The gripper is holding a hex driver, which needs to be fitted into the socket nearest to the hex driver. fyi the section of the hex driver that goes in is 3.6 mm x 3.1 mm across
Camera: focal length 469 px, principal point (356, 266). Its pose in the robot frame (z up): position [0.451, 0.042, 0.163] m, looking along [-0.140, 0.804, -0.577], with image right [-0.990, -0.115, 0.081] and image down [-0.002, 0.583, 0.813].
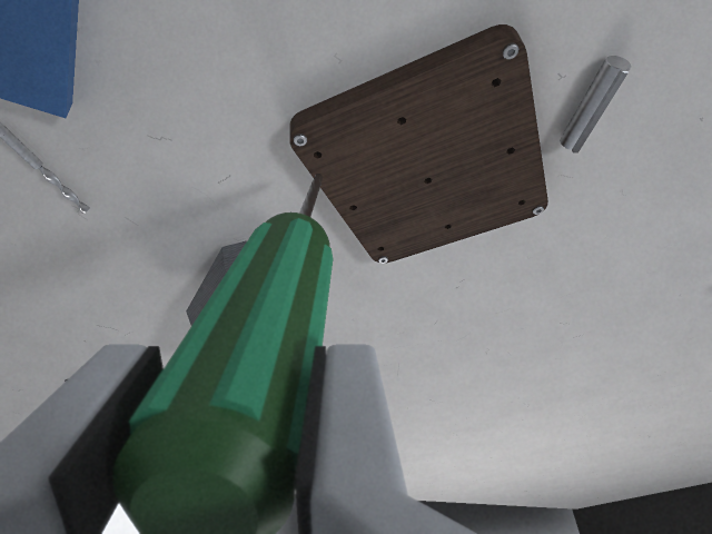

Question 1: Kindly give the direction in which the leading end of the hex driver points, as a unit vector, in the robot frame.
[-0.13, 0.52, -0.84]

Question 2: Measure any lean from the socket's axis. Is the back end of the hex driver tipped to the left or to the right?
left

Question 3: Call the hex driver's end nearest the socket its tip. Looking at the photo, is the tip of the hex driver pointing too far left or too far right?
It's pointing too far right.

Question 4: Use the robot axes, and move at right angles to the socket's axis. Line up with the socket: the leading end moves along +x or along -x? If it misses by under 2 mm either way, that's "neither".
neither
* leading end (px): (318, 177)
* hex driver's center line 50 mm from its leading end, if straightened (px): (323, 279)

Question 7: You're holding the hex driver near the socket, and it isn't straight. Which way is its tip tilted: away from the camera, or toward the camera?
away

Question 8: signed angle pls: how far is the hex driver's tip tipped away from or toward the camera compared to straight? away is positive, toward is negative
+32°
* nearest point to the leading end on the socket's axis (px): (318, 177)
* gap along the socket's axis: 13.4 mm
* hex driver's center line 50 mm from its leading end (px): (306, 210)
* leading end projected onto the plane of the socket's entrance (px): (317, 155)
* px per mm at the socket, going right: 2.4
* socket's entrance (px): (317, 155)

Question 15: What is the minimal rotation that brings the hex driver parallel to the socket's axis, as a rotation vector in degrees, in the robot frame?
[-32, -8, 0]
